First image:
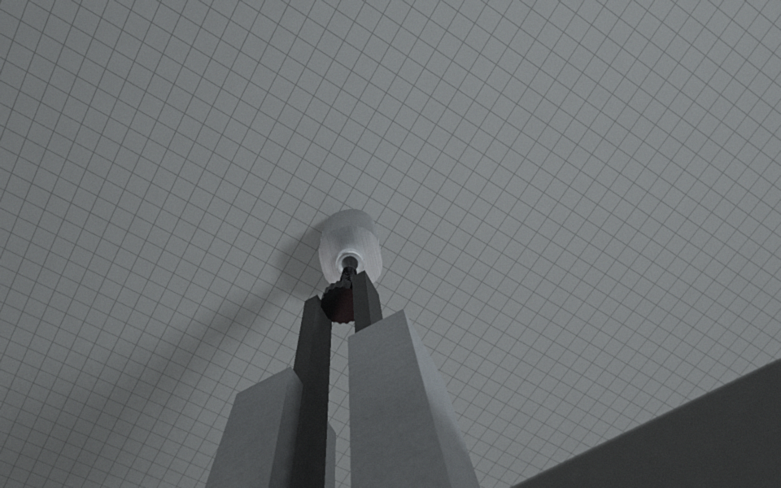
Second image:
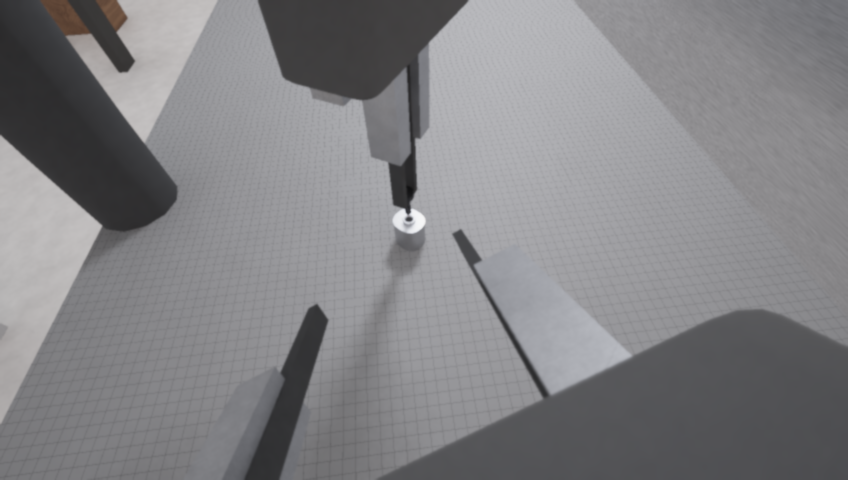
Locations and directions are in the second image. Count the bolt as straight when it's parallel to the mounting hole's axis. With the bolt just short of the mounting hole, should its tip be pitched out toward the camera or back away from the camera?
Out toward the camera
